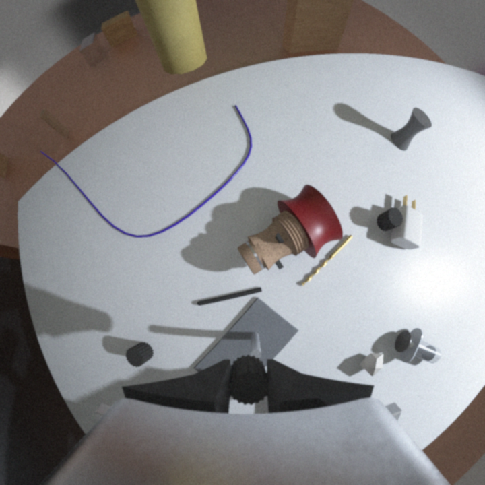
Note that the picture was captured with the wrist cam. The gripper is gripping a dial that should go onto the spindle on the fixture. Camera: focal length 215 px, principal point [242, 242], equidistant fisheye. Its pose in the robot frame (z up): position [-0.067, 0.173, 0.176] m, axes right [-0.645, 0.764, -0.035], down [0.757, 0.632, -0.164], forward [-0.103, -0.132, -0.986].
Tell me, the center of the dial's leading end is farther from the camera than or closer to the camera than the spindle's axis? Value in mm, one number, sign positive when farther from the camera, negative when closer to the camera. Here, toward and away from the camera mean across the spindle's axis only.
1
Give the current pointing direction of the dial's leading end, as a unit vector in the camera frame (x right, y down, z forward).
[-0.01, 0.16, 0.99]
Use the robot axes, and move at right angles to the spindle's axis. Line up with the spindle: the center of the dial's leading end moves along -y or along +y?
+y
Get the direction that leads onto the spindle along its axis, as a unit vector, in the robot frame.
[0.00, 0.00, -1.00]
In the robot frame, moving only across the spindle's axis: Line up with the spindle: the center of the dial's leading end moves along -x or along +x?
-x
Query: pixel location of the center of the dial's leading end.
[247, 369]
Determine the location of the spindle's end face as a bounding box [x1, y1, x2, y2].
[250, 349, 261, 359]
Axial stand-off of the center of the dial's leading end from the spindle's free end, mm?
22 mm
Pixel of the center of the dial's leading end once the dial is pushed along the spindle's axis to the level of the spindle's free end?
[248, 355]
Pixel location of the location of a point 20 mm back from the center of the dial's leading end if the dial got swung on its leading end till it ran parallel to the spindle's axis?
[247, 387]
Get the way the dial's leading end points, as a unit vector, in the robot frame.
[0.03, -0.03, -1.00]
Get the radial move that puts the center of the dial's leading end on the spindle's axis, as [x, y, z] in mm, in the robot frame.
[-3.9, 3.0, 0.0]
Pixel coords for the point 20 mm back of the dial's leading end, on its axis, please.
[249, 387]
